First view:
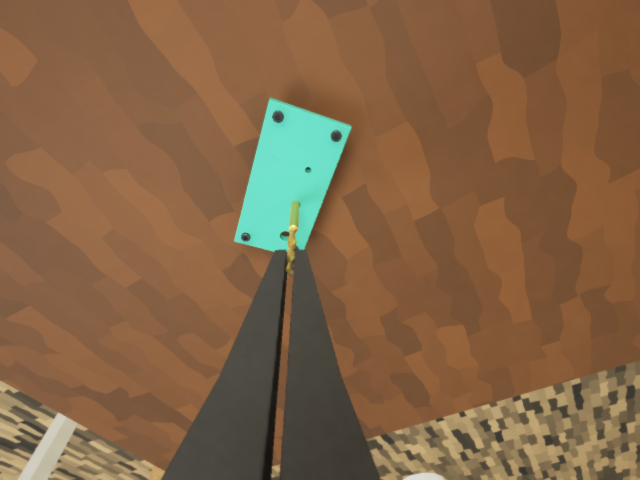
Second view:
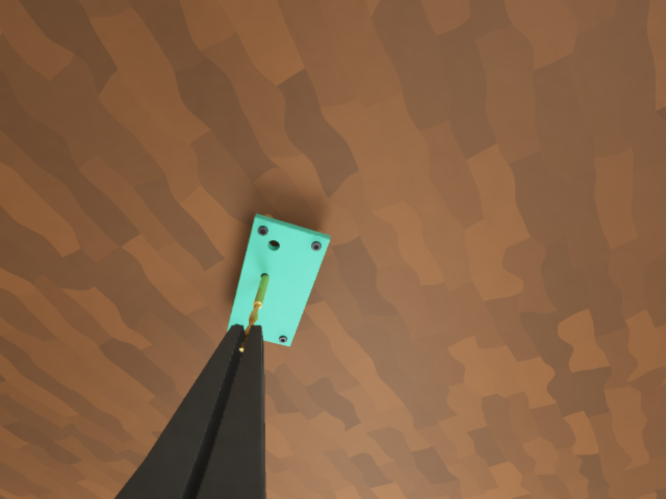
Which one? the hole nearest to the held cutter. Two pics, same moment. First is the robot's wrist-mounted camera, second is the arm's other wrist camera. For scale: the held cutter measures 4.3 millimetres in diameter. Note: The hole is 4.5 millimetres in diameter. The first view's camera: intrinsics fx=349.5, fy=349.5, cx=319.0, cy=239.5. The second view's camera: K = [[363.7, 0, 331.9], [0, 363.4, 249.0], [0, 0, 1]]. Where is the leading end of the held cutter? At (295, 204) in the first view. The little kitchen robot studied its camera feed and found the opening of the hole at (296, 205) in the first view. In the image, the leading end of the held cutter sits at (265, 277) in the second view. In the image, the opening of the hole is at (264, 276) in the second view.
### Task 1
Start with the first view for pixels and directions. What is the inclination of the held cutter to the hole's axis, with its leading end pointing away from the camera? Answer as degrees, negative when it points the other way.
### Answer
-1
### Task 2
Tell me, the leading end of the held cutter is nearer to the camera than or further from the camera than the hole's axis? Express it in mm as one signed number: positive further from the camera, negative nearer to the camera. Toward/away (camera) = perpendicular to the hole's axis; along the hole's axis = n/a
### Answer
-1
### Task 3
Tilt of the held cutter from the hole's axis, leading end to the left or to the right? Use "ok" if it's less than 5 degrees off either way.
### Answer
ok
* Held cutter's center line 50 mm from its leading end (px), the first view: (290, 266)
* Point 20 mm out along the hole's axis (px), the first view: (295, 225)
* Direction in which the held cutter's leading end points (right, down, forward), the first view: [-0.02, -0.58, 0.81]
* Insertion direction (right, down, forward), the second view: [0.01, -0.51, 0.86]
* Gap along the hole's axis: 0 mm
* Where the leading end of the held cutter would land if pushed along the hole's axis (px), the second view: (265, 277)
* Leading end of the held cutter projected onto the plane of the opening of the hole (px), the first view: (295, 203)
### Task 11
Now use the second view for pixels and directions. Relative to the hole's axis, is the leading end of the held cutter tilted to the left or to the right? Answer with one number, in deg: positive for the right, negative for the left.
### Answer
0
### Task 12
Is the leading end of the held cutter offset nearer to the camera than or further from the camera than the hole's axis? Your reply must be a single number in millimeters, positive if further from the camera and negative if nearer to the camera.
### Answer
0
